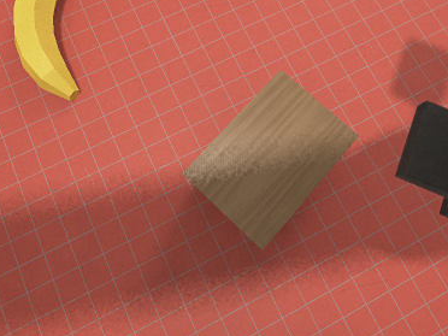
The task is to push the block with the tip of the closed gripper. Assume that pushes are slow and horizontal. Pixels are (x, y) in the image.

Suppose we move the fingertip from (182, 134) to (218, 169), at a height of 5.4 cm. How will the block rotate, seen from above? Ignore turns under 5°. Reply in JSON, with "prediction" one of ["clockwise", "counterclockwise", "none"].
{"prediction": "counterclockwise"}
